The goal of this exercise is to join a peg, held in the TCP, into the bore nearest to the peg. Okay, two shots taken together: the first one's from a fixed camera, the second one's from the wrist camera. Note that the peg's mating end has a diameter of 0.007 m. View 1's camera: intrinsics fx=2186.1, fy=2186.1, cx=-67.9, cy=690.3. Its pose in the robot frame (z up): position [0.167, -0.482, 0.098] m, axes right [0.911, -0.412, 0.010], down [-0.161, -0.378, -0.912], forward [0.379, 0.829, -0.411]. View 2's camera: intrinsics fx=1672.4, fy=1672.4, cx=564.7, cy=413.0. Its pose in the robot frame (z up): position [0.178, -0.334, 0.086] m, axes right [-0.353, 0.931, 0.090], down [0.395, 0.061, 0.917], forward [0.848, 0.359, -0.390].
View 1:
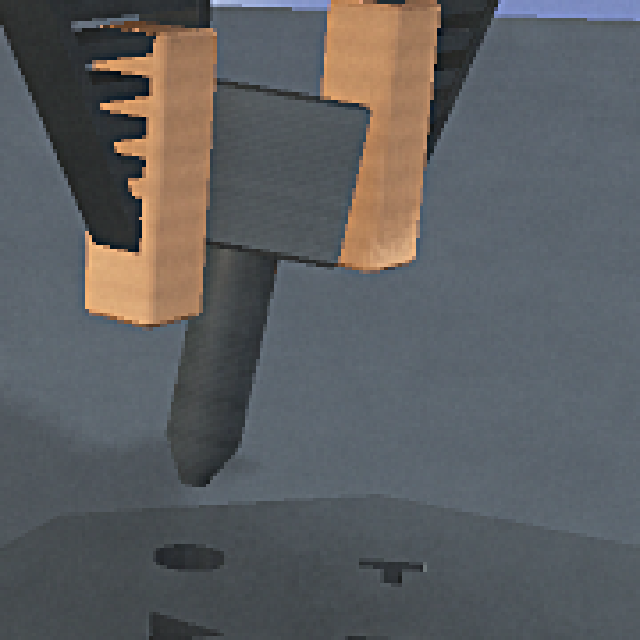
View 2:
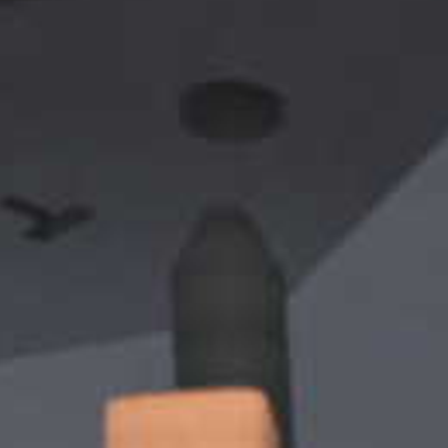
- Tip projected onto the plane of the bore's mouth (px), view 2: (222, 106)
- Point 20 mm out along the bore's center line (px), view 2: (236, 396)
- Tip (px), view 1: (193, 484)
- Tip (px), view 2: (223, 208)
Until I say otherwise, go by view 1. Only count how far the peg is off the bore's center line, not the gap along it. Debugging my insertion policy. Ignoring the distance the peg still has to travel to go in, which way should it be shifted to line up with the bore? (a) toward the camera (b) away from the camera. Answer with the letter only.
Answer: b
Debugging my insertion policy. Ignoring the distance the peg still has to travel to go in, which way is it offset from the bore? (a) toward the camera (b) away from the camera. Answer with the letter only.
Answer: a
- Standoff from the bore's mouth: 7.5 mm
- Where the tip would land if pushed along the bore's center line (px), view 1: (188, 561)
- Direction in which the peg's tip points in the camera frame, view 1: [-0.17, 0.95, 0.25]
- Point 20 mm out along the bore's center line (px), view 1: (202, 351)
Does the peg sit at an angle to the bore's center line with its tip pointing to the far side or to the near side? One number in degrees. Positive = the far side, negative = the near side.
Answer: -10.6
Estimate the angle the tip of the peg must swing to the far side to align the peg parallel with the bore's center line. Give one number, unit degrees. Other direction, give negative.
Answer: 10.6
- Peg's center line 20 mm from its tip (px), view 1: (237, 268)
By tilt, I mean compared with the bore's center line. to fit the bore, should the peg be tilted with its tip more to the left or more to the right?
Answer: right
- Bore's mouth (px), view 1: (189, 557)
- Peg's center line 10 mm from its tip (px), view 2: (232, 366)
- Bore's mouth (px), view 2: (232, 112)
